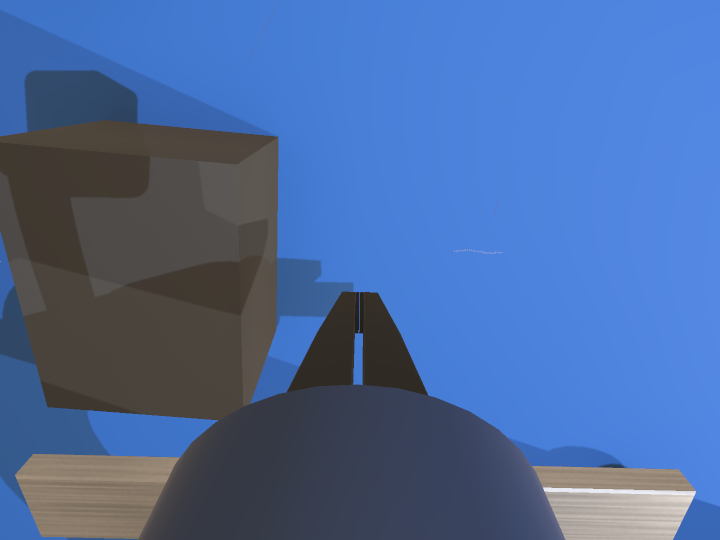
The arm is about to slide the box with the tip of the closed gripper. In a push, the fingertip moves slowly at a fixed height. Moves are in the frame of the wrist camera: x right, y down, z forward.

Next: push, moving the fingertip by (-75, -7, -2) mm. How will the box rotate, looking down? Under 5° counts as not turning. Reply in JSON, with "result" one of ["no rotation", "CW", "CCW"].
{"result": "no rotation"}

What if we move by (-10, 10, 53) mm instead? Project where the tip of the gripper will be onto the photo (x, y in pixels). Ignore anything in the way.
(340, 312)

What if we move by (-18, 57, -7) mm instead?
(312, 448)

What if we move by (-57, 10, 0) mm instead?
(216, 324)
